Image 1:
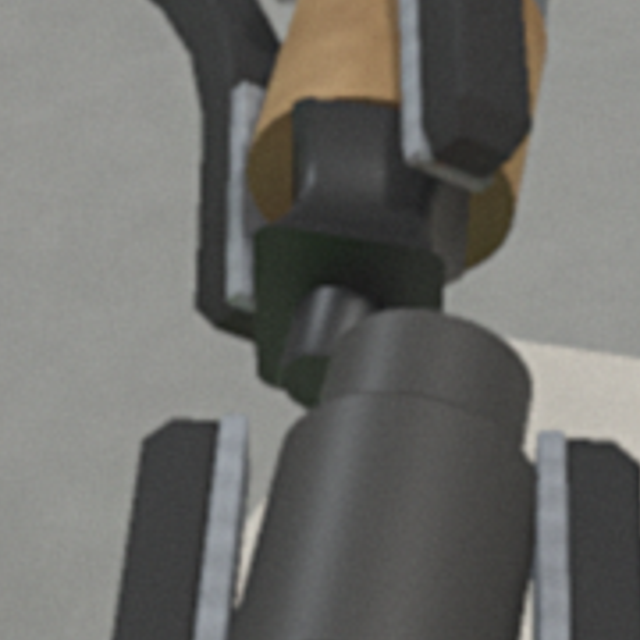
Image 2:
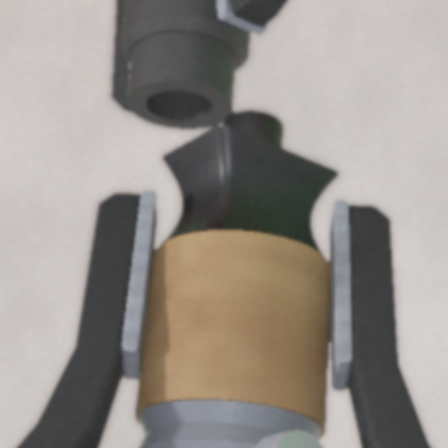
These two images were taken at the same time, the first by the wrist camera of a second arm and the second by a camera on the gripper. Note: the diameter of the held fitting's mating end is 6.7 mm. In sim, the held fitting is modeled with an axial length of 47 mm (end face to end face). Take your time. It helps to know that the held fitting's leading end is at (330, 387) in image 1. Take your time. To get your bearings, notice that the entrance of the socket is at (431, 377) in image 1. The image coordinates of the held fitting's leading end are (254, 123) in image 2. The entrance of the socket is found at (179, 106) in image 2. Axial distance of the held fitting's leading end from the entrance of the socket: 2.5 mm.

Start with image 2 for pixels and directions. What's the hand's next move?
Move the held fitting 0.8 cm to the left and 0.2 cm further from the camera. Then push it straight in.
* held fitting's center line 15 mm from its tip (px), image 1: (376, 206)
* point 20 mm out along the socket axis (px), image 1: (482, 137)
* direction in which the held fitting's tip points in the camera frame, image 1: [-0.17, 0.69, -0.71]
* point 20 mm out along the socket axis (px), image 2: (163, 280)
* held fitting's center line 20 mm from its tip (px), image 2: (239, 301)
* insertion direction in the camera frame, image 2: [0.05, -0.83, 0.56]
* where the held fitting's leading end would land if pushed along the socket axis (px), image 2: (255, 103)
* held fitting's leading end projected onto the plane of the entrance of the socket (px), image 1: (322, 419)
